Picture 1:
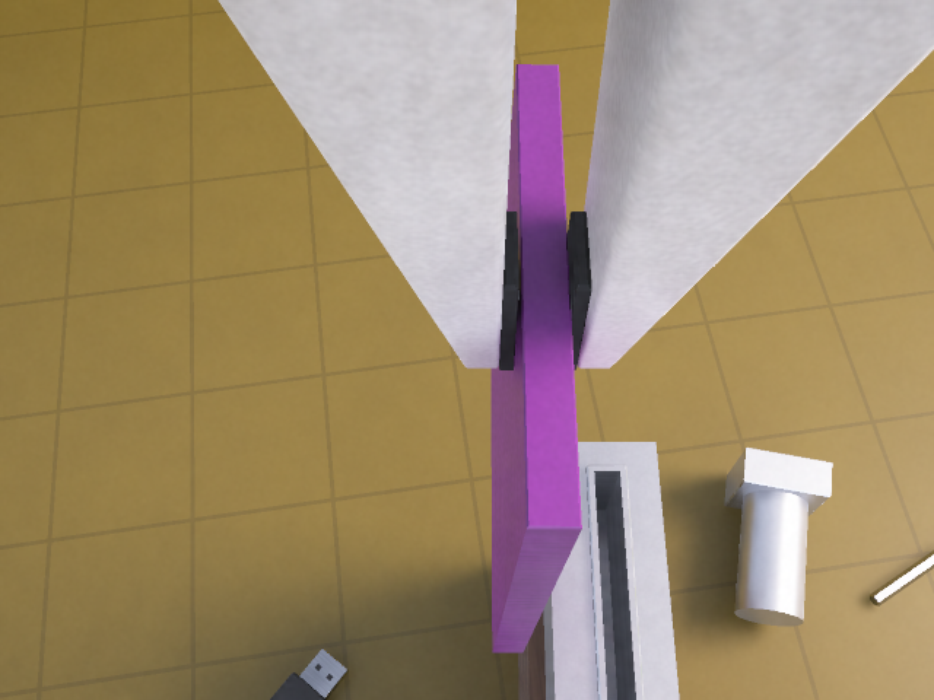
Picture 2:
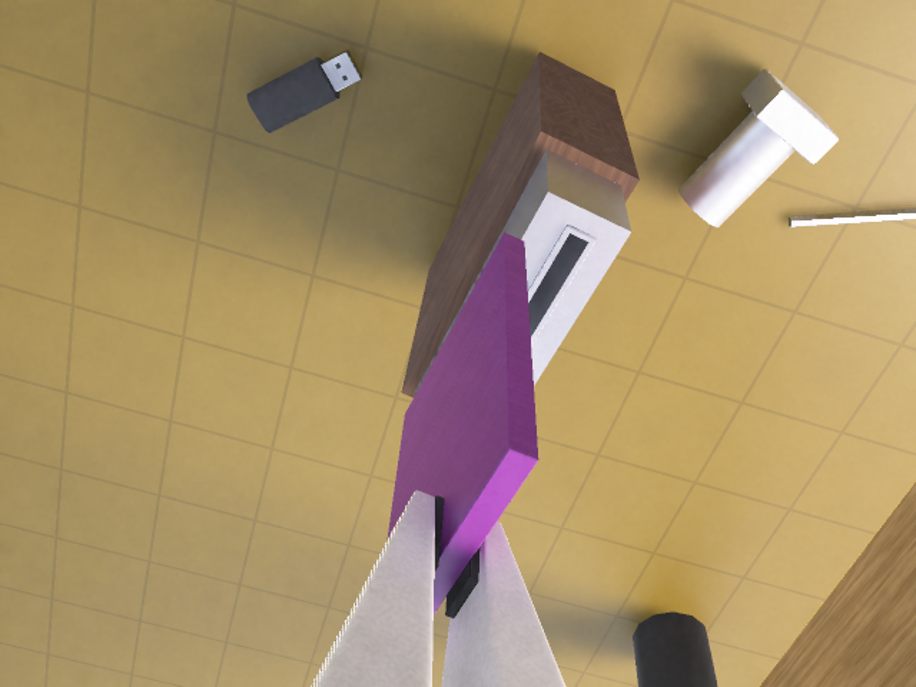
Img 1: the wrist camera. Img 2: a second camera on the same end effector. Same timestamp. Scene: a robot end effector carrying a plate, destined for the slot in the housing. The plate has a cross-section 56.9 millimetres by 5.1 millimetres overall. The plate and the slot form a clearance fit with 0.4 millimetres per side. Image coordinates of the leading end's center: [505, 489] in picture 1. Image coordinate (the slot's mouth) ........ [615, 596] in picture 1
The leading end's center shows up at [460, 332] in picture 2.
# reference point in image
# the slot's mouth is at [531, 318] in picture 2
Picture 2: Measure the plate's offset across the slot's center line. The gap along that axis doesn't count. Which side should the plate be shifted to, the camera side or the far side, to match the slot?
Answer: The far side, 19.2 mm.
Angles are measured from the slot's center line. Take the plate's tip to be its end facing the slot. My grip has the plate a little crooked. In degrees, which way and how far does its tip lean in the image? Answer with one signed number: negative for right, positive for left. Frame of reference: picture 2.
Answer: 2°
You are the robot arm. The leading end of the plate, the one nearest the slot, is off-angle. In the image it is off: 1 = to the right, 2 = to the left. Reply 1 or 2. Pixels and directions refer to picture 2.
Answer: 2
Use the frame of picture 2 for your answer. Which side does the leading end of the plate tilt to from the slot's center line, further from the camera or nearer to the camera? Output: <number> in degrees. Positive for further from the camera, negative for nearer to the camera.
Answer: -1
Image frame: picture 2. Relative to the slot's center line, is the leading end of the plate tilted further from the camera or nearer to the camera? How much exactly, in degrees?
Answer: 1° nearer
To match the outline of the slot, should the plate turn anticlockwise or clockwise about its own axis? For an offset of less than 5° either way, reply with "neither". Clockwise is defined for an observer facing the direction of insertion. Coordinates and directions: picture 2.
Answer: neither
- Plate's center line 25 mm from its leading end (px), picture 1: [514, 439]
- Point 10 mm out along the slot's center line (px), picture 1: [621, 586]
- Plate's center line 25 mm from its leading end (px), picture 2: [457, 393]
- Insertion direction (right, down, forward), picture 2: [0.06, -0.53, 0.85]
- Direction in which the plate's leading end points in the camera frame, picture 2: [0.02, -0.54, 0.84]
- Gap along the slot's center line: 42.8 mm
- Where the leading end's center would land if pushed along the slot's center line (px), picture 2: [471, 255]
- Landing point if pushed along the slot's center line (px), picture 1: [503, 549]
